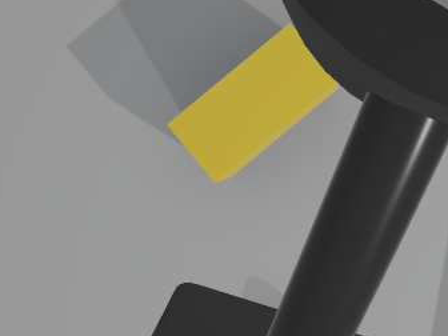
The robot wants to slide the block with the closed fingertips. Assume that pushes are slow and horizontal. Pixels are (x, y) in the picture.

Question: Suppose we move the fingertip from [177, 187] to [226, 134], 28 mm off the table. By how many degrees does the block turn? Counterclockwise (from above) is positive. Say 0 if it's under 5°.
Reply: 0
